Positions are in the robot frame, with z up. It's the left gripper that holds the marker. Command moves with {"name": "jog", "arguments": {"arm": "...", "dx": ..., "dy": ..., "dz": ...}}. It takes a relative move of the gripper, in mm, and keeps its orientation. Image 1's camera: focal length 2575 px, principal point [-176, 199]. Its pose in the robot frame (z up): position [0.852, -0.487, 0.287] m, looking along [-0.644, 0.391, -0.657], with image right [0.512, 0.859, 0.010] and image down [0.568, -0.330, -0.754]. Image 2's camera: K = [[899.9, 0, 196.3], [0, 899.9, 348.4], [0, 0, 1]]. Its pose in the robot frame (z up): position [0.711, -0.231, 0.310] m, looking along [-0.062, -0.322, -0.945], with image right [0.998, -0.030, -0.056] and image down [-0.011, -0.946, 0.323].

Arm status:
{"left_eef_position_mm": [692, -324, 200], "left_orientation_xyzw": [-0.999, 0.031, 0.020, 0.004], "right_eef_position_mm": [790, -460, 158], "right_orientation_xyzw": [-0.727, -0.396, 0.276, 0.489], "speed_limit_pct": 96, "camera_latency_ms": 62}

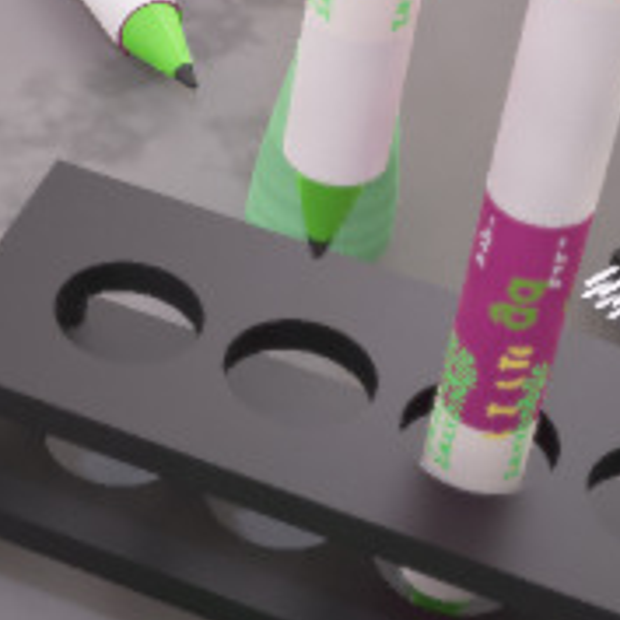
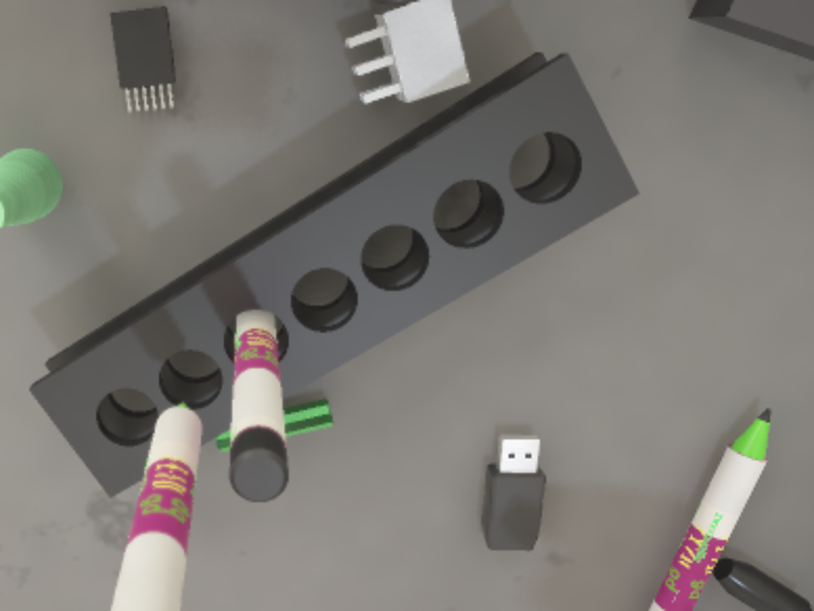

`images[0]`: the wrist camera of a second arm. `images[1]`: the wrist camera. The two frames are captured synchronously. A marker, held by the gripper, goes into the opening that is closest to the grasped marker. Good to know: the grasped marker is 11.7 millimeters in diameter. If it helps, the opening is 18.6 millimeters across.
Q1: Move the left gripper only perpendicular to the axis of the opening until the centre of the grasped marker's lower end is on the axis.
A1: {"name": "jog", "arguments": {"arm": "left", "dx": 1, "dy": 0, "dz": 0}}

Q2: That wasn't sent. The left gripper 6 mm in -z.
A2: {"name": "jog", "arguments": {"arm": "left", "dx": 0, "dy": 0, "dz": -6}}
